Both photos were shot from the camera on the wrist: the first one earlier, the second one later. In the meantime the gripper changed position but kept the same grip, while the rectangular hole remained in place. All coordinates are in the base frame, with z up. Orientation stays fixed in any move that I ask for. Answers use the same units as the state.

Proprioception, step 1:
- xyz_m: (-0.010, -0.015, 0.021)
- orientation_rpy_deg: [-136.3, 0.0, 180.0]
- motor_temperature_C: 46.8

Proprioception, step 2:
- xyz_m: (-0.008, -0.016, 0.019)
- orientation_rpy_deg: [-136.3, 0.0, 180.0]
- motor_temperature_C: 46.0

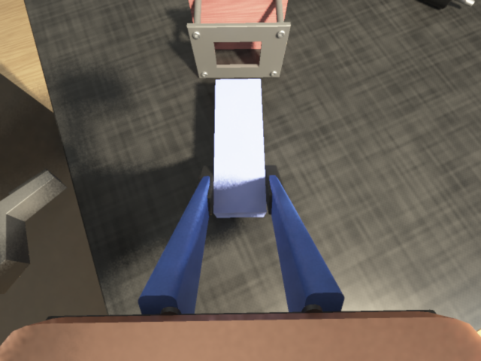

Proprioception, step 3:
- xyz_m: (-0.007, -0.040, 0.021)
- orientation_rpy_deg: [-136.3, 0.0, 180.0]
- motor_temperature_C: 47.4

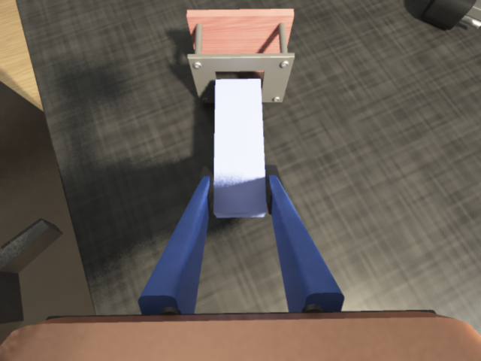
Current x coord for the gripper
-0.007 m
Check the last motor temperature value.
47.4 C
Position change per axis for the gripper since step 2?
(0.001, -0.024, 0.002)
